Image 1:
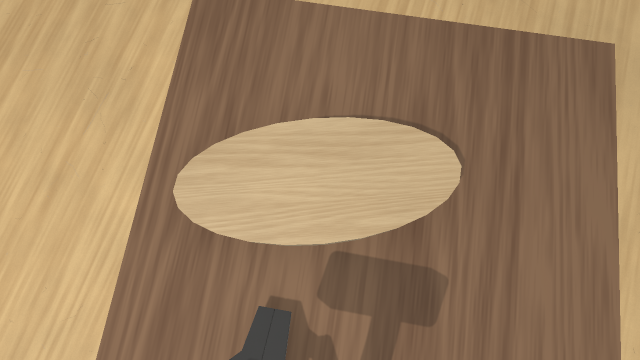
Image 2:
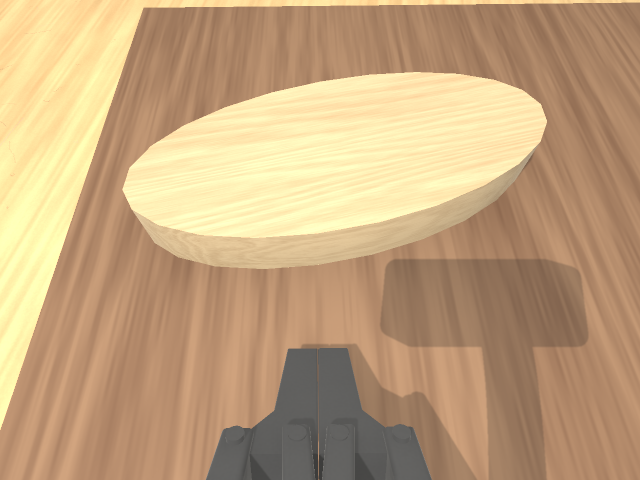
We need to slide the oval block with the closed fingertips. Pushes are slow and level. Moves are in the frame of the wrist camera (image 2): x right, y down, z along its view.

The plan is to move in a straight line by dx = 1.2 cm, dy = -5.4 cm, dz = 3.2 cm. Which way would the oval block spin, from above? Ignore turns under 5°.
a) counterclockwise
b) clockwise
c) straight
c

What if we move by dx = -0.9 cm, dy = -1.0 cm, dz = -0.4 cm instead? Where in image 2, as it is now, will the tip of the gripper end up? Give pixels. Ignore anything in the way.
(289, 330)

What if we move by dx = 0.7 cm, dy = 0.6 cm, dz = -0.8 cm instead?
(340, 385)
